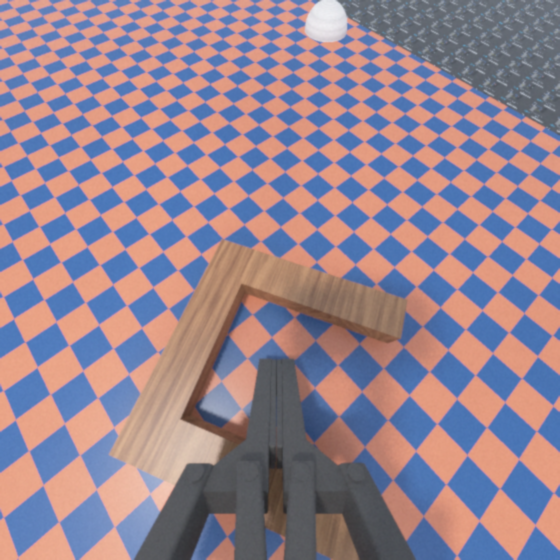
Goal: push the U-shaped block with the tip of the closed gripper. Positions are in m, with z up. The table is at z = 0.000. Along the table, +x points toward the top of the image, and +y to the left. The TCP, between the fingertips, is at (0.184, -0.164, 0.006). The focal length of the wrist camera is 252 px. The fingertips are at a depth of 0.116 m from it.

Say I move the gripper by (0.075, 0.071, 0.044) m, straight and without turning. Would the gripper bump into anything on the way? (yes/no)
yes
